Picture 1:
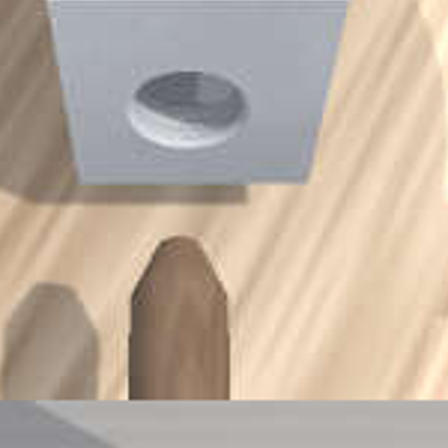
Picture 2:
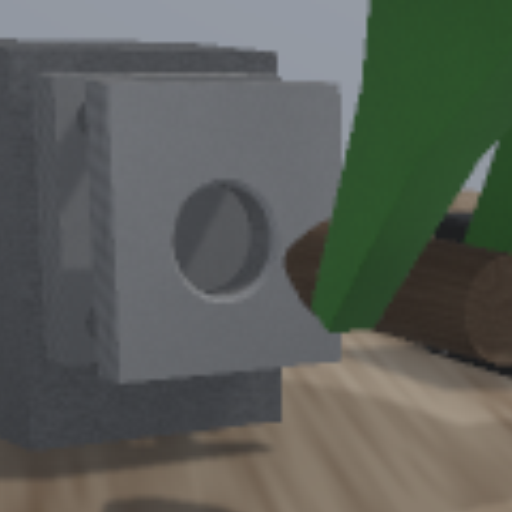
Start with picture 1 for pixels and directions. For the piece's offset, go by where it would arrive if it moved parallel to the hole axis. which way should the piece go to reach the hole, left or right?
right
